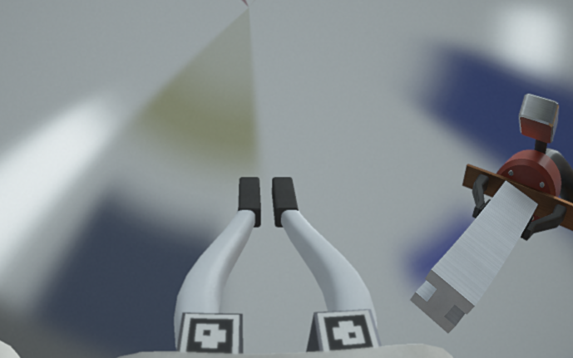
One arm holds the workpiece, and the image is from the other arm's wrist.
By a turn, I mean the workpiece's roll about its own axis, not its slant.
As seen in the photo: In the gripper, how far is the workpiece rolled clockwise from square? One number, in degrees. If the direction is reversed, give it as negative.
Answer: 16
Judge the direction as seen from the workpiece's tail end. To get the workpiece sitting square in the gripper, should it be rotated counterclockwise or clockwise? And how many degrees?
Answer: clockwise, 16°
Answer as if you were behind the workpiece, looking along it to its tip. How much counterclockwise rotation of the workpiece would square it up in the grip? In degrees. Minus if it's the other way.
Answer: -16
